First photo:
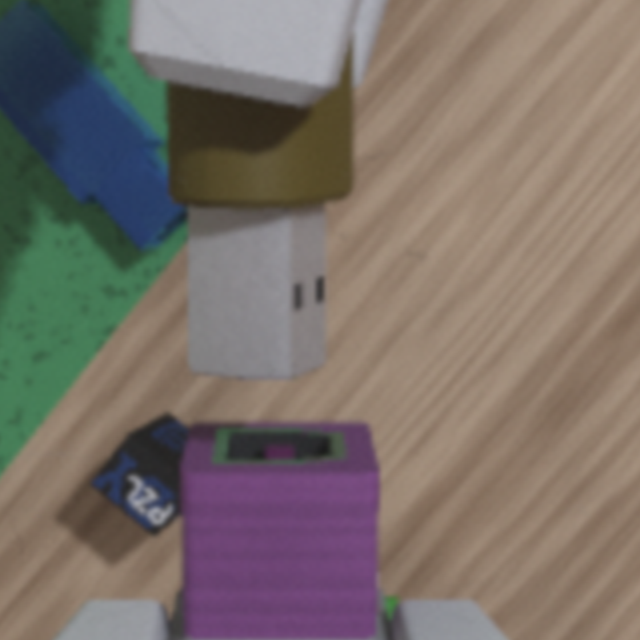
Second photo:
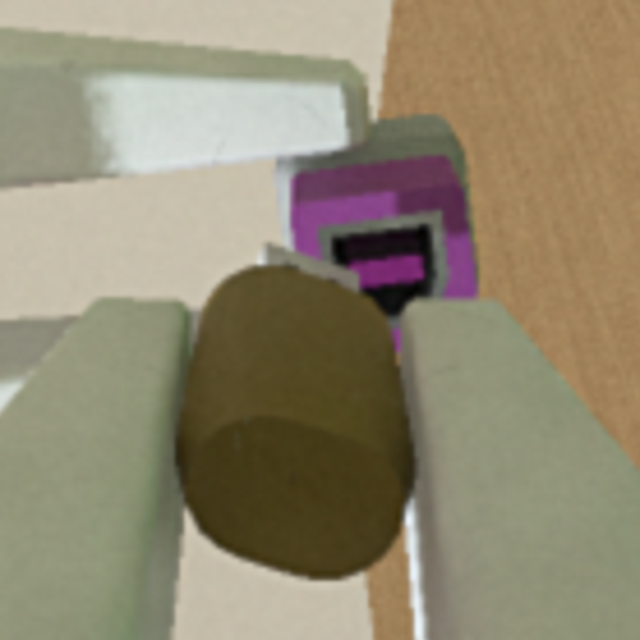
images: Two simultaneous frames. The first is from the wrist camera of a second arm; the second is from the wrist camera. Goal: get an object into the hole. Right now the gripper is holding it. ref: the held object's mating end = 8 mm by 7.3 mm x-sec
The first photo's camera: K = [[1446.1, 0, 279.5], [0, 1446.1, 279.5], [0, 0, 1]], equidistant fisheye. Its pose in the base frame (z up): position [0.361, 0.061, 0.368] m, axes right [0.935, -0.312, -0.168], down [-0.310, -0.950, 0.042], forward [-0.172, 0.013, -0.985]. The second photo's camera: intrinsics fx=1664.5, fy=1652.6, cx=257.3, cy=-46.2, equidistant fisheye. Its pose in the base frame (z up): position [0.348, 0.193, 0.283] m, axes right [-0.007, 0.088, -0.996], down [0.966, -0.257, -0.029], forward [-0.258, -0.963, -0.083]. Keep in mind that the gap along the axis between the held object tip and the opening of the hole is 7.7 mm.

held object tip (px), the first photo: (262, 368)
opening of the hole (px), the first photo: (279, 445)
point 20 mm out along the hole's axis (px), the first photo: (279, 186)
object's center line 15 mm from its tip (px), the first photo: (262, 156)
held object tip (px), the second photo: (296, 296)
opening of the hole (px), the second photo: (386, 274)
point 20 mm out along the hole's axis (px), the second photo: (399, 344)
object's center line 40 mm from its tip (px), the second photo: (295, 483)
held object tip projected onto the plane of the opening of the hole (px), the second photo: (296, 271)
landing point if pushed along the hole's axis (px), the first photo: (262, 473)
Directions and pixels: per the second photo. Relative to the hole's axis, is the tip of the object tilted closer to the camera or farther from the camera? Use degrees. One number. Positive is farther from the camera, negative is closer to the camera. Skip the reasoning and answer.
0
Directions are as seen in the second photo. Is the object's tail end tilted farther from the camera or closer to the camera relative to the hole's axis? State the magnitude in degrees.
0°
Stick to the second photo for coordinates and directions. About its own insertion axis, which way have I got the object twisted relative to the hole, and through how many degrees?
Clockwise, through 27 degrees.
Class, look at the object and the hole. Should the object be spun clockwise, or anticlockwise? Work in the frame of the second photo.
anticlockwise
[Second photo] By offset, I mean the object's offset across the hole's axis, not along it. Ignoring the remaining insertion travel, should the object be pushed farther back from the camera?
Yes.
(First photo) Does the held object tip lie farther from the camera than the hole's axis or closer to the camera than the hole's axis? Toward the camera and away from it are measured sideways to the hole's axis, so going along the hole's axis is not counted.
closer
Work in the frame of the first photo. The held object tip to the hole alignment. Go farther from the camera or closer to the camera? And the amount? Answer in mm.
farther, 7.6 mm
